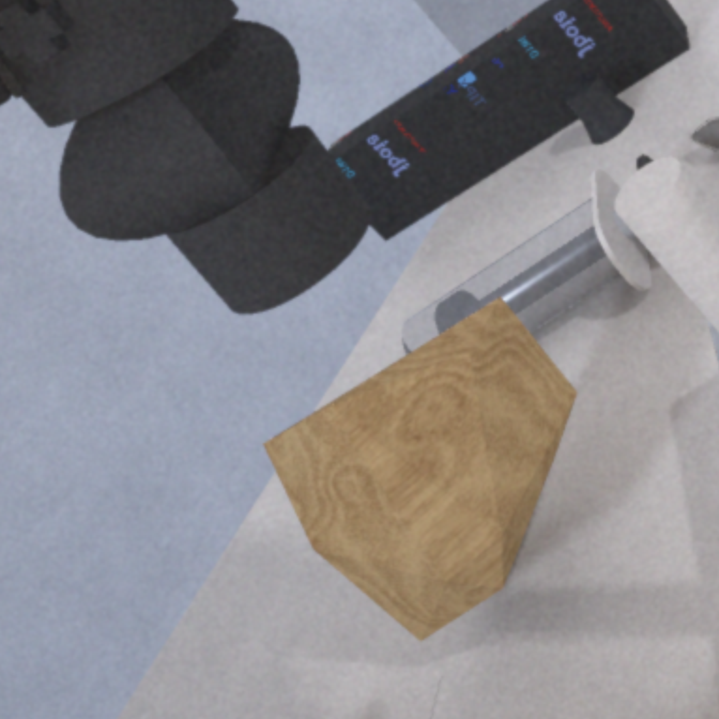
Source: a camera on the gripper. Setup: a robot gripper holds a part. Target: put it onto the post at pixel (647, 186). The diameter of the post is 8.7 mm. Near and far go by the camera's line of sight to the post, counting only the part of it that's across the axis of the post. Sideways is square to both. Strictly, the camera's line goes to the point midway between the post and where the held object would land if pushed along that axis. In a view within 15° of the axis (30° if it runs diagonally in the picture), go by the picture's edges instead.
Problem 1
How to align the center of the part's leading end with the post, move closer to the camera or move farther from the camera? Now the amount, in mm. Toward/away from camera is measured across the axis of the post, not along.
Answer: Farther, 0.7 mm

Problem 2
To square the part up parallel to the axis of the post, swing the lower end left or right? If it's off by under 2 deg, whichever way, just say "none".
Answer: Right

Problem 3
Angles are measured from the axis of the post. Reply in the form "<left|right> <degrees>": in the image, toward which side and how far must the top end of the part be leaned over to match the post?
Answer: left 7.9

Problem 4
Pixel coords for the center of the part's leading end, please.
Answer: (303, 257)

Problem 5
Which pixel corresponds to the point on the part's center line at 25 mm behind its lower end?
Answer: (120, 28)

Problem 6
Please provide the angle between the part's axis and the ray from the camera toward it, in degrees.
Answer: 68.1 deg

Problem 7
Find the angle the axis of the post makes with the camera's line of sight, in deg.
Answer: 62.8 deg

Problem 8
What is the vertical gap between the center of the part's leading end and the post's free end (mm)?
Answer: 19.6 mm

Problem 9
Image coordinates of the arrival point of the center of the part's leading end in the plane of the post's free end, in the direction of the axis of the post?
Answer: (443, 388)
